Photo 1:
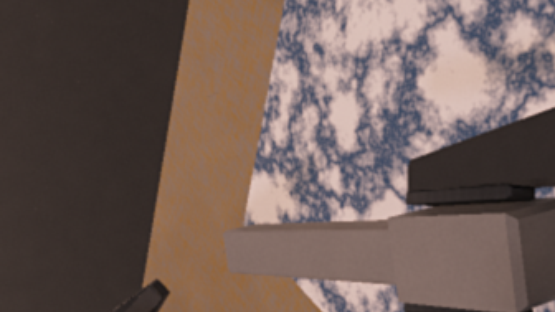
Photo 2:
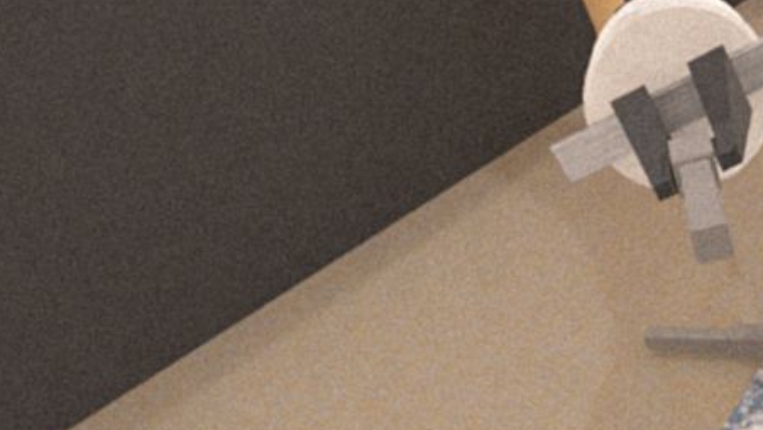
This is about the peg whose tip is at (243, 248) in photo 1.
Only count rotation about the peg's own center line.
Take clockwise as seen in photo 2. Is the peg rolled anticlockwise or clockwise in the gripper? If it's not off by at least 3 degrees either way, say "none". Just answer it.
clockwise
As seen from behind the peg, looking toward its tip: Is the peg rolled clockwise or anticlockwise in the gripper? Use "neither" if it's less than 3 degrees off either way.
anticlockwise
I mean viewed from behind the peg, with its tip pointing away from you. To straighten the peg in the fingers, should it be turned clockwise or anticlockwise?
clockwise
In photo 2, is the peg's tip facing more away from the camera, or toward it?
toward
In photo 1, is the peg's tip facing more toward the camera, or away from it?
away
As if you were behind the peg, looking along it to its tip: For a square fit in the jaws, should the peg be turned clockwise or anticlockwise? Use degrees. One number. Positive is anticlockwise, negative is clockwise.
-12.2
